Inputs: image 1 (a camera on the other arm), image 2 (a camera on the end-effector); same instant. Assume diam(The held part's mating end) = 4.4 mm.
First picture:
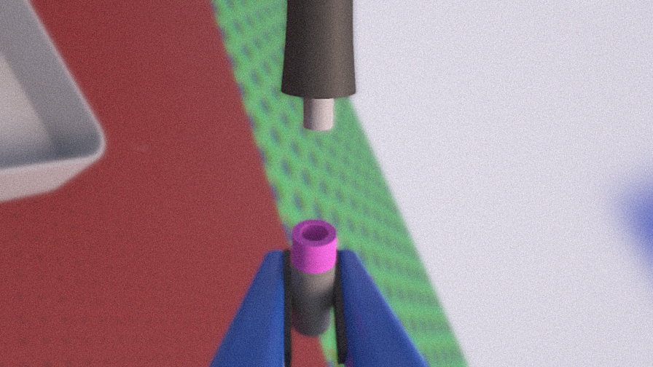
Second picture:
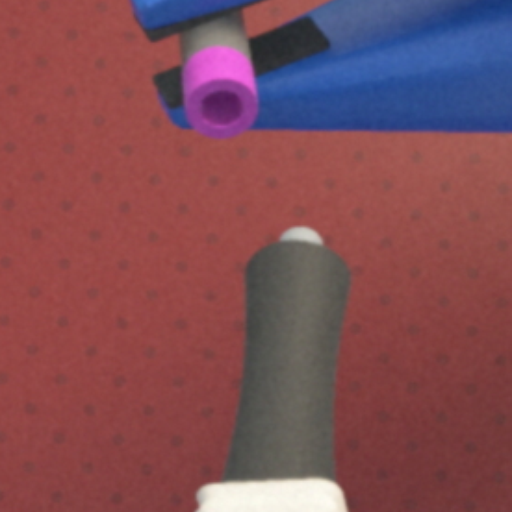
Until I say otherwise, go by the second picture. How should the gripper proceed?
Tilt the held part's rear end 11° right, pivoting on its leading end. Move the held part 6.3 mm left. Then slide it straight in.
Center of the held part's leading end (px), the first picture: (317, 127)
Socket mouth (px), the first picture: (314, 232)
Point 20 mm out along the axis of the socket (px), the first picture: (318, 131)
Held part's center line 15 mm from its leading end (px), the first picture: (319, 17)
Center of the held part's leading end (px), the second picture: (301, 242)
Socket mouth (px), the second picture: (222, 109)
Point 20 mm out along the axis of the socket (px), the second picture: (236, 225)
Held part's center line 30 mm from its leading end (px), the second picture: (279, 481)
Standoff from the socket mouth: 23.8 mm
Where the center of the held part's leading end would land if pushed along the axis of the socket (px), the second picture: (276, 102)
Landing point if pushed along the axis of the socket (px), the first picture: (312, 254)
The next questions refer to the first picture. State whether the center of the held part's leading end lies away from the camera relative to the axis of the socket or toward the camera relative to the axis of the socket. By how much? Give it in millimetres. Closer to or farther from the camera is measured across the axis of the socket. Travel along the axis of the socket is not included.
Toward, 6.3 mm
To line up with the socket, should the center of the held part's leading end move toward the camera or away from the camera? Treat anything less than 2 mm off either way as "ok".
Away
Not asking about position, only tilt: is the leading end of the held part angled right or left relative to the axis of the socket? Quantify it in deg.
Right, 1°
